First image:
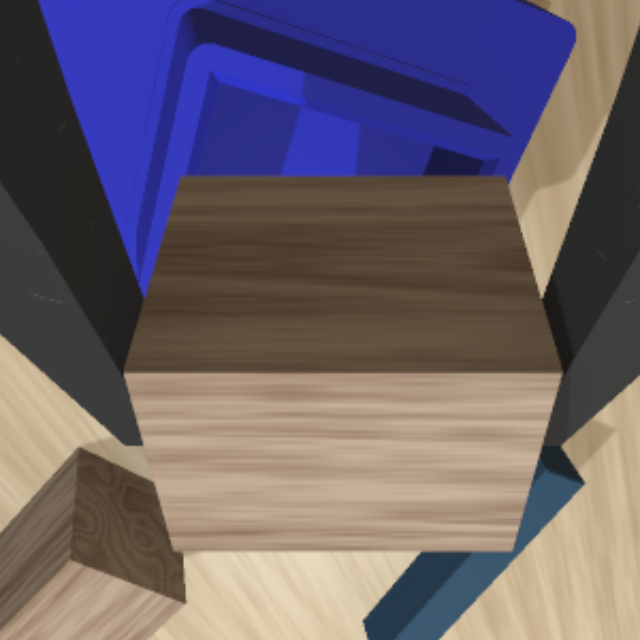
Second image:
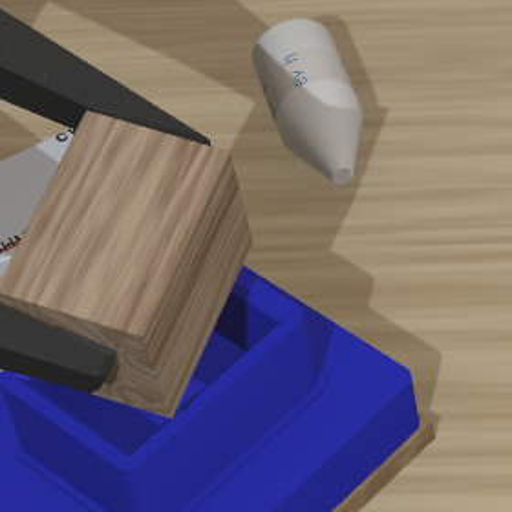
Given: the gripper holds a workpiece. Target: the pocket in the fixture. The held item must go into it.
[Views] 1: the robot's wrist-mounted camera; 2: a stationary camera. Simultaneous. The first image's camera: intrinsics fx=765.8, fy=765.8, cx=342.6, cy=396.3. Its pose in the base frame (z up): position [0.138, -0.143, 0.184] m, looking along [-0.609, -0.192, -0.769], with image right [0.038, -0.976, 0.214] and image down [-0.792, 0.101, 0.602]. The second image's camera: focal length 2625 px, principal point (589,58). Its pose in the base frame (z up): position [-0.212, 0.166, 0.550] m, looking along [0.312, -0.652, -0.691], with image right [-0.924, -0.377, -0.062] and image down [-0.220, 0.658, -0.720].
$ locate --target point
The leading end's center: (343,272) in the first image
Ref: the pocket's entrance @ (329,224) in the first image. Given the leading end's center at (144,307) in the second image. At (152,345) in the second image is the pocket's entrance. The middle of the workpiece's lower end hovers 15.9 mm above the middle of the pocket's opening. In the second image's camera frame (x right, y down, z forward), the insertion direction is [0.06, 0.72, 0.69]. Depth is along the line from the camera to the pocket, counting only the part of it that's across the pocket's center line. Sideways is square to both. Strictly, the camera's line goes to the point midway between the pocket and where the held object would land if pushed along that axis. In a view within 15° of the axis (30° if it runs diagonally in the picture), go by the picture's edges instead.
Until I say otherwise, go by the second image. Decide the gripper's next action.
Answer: Swing the workpiece's rear end 14° further from the camera, pivoting on its leading end. Twist it 20° clockwise, as seen from its rear end. Move the workpiece 0.6 mm to the left and 1.5 mm further from the camera. Then push it straight in.
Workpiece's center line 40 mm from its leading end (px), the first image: (343,449)
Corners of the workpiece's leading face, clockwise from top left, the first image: (180,175), (505,175), (476,352), (209,352)
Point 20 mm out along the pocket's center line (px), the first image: (353,276)
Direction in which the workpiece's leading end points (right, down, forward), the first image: [0.00, -0.71, 0.70]
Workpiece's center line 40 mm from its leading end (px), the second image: (117,229)
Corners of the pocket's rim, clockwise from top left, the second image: (25,374), (173,250), (277,316), (128,447)
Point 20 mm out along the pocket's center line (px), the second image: (137,292)
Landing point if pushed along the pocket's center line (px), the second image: (155,349)
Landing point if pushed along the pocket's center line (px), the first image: (325,232)
